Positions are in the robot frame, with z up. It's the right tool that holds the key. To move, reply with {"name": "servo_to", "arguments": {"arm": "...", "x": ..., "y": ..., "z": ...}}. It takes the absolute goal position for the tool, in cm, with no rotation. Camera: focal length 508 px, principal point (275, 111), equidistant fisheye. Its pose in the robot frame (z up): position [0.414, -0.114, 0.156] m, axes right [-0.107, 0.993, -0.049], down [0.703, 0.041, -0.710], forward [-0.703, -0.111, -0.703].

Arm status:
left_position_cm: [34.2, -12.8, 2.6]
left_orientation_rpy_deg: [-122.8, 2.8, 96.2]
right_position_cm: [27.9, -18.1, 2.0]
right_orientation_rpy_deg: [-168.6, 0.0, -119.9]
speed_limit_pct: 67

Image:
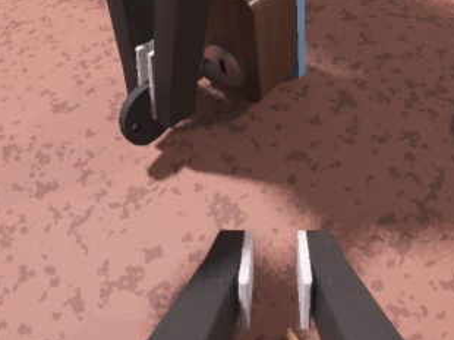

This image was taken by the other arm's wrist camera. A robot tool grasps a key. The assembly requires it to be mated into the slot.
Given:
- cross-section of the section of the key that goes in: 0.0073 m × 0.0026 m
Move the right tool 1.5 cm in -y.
{"name": "servo_to", "arguments": {"arm": "right", "x": 27.9, "y": -19.6, "z": 2.0}}
